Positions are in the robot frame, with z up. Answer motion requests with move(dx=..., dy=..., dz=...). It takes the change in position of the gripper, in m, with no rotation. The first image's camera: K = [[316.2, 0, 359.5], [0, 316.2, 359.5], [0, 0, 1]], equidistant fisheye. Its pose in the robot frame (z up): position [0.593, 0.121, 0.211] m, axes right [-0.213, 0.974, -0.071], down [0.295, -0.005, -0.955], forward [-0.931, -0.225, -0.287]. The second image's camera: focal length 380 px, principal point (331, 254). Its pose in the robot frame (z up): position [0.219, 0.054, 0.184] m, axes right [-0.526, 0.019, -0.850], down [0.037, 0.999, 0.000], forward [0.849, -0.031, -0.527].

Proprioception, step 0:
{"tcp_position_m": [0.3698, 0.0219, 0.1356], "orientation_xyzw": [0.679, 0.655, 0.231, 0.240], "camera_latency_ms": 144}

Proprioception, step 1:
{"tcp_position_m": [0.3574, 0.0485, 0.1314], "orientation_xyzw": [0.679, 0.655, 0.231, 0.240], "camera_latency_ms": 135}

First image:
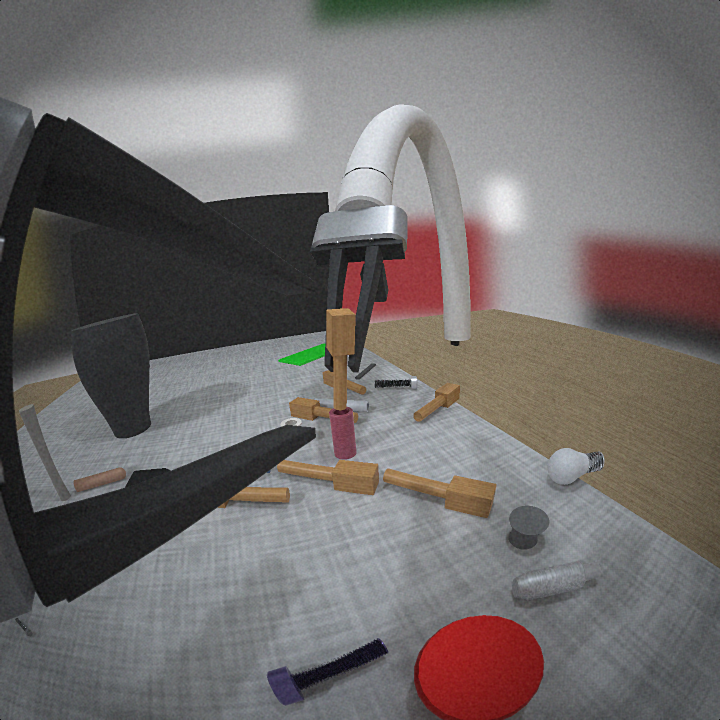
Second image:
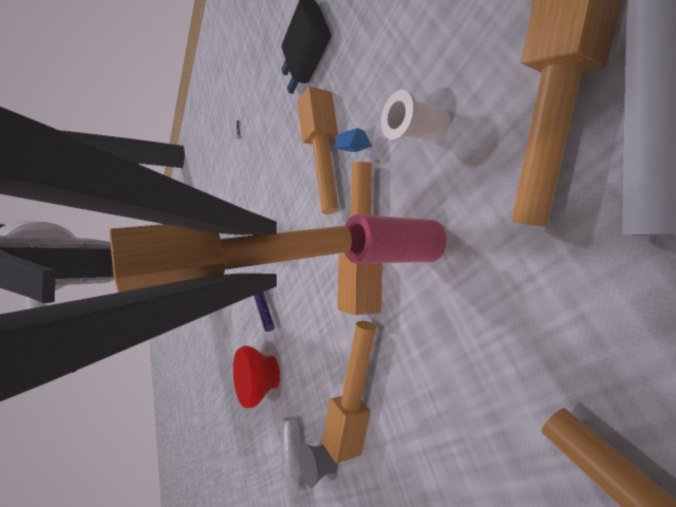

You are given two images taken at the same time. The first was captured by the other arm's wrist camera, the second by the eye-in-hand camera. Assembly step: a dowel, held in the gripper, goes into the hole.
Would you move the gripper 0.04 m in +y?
move(dx=0.0000, dy=0.0400, dz=0.0000)
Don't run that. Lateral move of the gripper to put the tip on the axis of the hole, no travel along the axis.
move(dx=-0.0009, dy=0.0000, dz=0.0000)
